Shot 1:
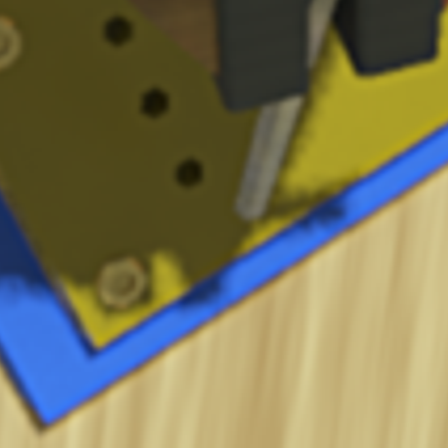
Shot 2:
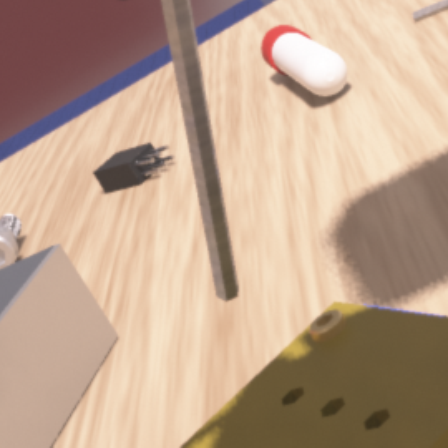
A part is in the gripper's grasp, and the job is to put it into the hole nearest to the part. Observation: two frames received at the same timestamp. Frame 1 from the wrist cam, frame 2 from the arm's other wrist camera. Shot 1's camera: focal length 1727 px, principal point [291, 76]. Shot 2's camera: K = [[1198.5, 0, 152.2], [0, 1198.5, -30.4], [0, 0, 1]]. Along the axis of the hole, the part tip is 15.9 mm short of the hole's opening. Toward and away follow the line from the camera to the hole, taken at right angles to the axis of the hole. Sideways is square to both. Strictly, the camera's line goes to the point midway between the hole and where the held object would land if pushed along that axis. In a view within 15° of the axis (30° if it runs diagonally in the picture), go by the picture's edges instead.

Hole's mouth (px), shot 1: [189, 173]
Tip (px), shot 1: [250, 205]
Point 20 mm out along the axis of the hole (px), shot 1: [267, 213]
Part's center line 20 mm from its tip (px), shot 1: [267, 150]
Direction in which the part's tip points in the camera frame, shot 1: [-0.10, 0.31, 0.94]
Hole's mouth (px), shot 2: [292, 396]
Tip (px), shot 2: [227, 293]
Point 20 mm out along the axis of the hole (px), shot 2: [211, 266]
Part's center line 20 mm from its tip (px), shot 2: [206, 175]
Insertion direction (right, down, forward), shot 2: [0.52, 0.85, 0.09]
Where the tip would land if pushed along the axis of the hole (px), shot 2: [292, 396]
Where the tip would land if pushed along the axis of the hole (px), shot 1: [189, 173]

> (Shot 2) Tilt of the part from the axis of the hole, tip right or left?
Left

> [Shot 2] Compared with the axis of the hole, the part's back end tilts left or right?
Right

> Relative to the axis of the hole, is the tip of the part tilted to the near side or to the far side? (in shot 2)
Far side

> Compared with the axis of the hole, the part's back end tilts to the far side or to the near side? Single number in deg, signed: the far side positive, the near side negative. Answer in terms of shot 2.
-30

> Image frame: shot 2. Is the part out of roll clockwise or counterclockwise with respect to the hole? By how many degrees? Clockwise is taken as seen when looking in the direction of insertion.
Unclear from this view: somewhere between 28 degrees clockwise and 4 degrees counterclockwise. I'd look again from closer, or from another side.

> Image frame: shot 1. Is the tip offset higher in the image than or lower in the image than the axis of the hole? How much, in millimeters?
0.0 mm
